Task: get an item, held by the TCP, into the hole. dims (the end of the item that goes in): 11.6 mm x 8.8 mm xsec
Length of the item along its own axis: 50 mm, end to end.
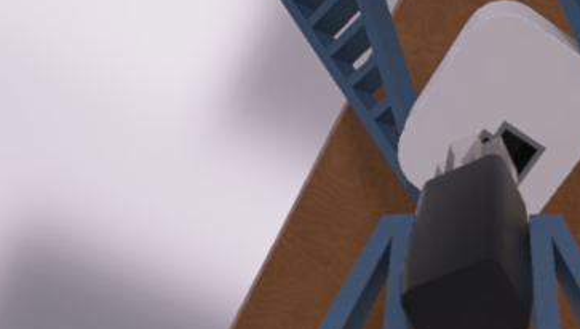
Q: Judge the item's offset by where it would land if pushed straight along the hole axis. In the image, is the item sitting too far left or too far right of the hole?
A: Left

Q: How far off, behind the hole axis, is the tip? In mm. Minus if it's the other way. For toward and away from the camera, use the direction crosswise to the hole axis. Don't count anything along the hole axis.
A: -3.2

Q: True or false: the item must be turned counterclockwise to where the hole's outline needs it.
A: True

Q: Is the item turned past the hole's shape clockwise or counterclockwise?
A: clockwise

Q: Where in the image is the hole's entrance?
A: (503, 165)

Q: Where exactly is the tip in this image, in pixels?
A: (476, 166)

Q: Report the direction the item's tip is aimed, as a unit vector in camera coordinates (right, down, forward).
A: [0.02, -0.43, 0.90]

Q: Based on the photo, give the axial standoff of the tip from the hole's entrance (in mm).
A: 10.3 mm

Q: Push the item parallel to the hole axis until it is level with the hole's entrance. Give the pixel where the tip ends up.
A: (478, 148)

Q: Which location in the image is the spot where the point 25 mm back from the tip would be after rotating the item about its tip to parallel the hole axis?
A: (472, 225)
